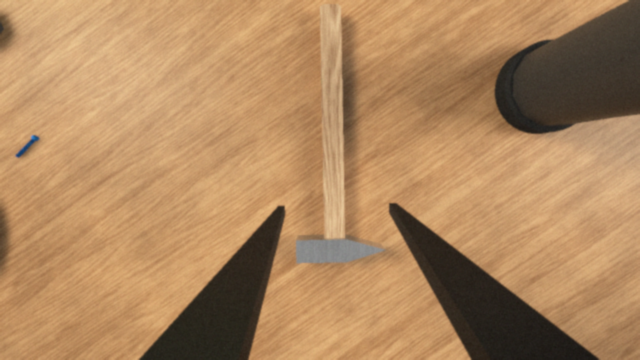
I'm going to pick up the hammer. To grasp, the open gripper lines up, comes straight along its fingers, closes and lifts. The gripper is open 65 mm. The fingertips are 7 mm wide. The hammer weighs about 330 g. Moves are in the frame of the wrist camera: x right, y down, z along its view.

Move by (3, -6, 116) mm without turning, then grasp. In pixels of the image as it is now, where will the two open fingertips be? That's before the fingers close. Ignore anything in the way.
(301, 192) and (364, 190)

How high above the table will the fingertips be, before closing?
7 mm

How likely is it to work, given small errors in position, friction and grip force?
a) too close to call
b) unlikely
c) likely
c

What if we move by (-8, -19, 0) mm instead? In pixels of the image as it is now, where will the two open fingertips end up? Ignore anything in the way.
(272, 179) and (376, 177)

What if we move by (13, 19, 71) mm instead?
(310, 223) and (384, 221)

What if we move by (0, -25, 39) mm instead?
(291, 171) and (376, 169)

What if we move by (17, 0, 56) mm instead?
(313, 202) and (392, 200)
